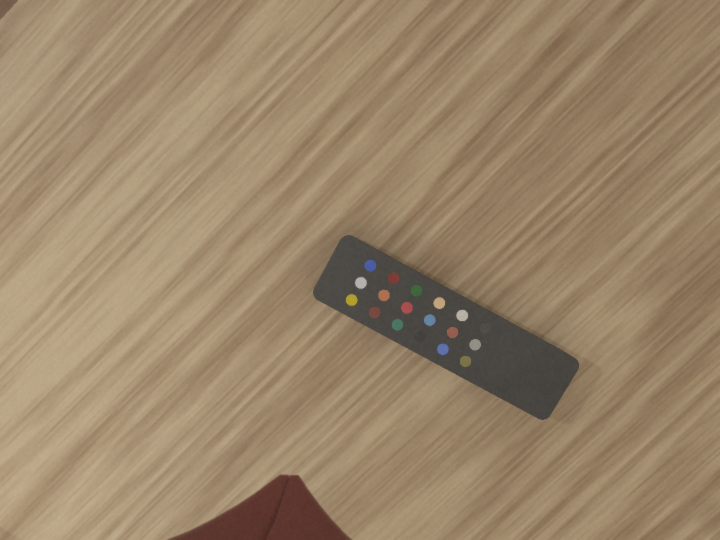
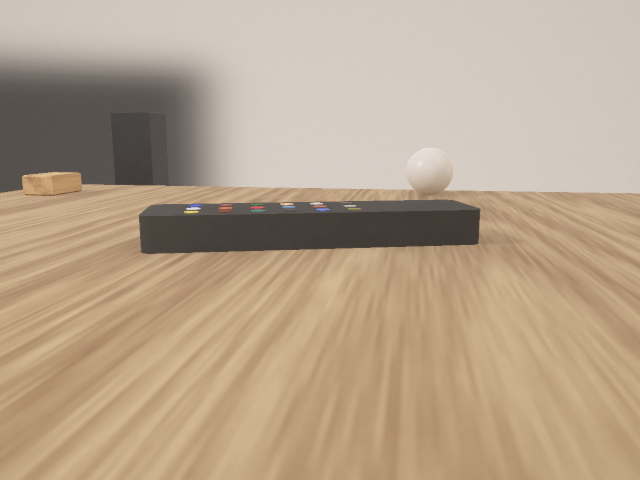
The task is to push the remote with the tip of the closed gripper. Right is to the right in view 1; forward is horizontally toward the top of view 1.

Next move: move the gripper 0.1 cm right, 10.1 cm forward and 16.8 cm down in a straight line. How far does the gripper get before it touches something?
All the way
